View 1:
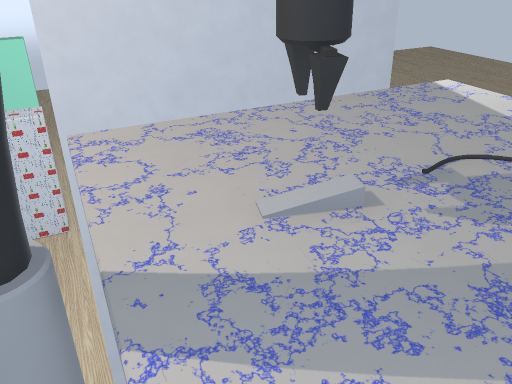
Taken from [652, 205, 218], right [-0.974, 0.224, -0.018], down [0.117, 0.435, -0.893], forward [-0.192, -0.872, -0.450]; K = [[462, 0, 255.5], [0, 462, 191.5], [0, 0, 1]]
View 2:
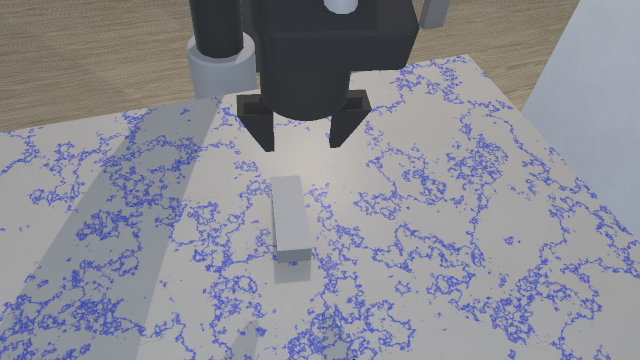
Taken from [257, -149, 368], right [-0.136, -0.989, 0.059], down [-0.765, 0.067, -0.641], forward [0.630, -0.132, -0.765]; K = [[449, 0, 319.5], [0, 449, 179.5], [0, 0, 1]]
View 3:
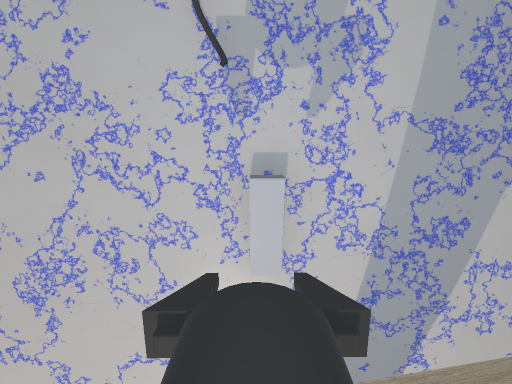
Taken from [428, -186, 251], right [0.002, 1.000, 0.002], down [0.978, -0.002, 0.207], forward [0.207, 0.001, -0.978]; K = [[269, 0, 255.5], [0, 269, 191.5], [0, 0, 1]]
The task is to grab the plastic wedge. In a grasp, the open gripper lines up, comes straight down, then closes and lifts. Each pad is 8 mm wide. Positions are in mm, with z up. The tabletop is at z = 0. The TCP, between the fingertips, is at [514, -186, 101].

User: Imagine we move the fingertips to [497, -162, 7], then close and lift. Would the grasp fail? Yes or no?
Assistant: Yes

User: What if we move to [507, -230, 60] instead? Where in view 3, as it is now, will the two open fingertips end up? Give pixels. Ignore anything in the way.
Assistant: [167, 242] and [227, 242]

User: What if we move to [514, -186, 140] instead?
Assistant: [207, 322] and [305, 321]

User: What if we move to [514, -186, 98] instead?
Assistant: [218, 277] and [291, 276]

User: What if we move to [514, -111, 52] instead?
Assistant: [321, 246] and [379, 246]
